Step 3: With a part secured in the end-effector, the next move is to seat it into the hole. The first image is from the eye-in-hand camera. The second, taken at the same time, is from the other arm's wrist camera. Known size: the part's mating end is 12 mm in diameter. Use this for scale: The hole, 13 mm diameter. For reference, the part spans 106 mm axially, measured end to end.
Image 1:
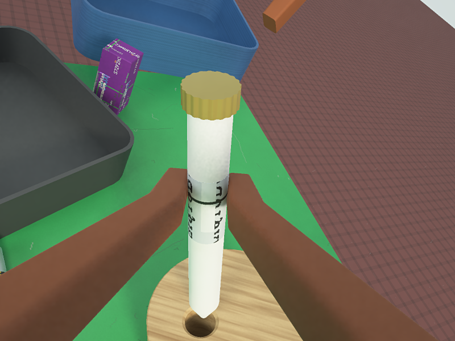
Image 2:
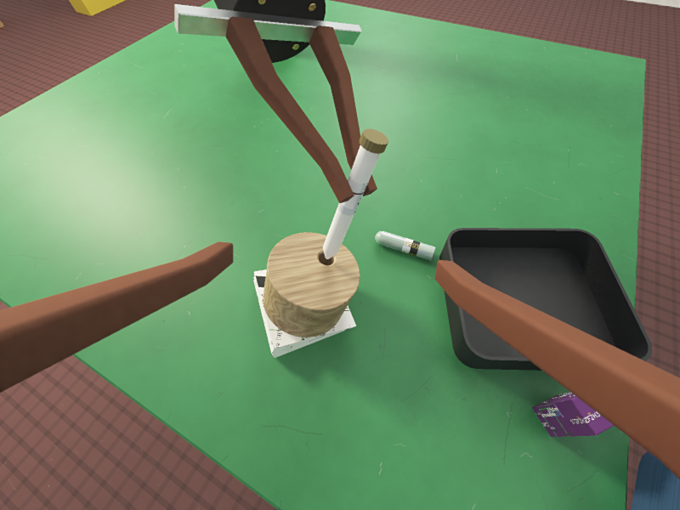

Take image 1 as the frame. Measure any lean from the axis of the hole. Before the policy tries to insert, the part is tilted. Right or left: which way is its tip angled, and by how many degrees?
Right, 2 degrees

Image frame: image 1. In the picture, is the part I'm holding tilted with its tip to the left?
No

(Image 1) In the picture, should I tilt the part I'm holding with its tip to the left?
Yes

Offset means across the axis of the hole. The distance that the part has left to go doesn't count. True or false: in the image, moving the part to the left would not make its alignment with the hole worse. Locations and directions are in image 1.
True

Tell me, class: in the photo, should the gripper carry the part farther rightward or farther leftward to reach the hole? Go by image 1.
It should carry it farther leftward.

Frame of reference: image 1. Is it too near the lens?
No

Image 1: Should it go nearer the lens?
Yes
